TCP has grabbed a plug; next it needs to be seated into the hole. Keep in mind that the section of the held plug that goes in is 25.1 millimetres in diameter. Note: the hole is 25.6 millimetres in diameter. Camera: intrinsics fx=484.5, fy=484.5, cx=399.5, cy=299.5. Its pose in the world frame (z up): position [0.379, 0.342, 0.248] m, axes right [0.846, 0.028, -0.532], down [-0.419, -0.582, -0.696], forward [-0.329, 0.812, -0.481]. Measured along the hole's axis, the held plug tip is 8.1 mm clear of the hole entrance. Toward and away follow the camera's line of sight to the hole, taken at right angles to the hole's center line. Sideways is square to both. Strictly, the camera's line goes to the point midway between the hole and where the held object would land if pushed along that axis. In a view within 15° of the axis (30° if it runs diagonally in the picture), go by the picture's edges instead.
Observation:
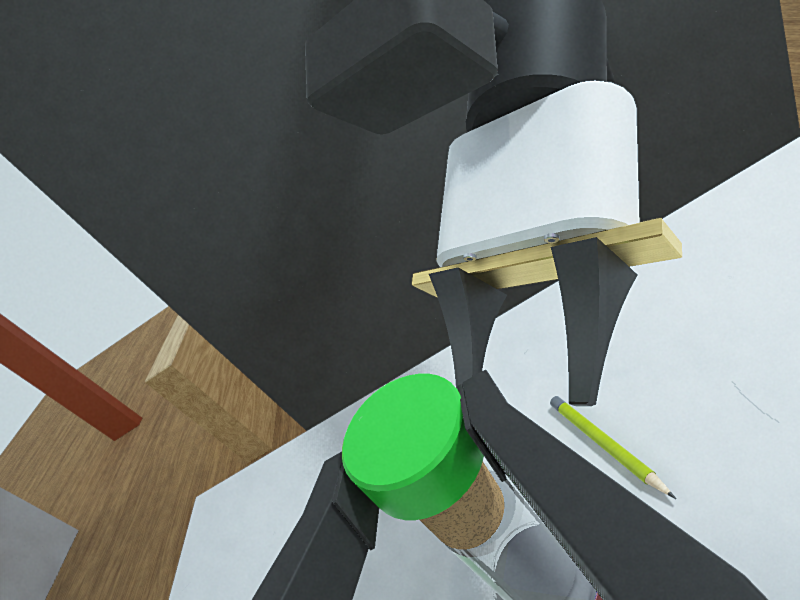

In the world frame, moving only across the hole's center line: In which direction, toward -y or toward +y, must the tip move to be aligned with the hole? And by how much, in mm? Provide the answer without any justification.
+y, 5.0 mm
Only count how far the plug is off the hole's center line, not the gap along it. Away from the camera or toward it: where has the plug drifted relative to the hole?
Toward it
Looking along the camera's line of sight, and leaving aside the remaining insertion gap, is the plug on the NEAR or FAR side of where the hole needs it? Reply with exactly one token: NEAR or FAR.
NEAR
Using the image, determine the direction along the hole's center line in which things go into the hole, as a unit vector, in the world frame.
[0.00, 0.00, -1.00]
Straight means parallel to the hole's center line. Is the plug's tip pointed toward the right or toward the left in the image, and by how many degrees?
Toward the left, 3°
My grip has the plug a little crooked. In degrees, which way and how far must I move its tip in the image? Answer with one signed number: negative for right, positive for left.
-3°
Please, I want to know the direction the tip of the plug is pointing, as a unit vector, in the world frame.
[-0.07, 0.01, -1.00]
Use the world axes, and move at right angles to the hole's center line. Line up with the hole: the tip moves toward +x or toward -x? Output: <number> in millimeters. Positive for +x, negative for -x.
0.2
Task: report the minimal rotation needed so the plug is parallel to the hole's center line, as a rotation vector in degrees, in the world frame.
[-1, -4, 0]
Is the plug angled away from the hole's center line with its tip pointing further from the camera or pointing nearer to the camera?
Further
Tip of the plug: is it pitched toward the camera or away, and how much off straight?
Away, 3°
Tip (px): (466, 509)
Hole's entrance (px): (478, 506)
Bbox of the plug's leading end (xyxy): [431, 473, 504, 549]
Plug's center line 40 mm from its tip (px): (404, 432)
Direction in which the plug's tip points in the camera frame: [0.47, 0.72, 0.51]
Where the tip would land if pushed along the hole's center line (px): (479, 522)
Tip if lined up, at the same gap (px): (466, 493)
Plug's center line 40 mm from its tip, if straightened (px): (395, 434)
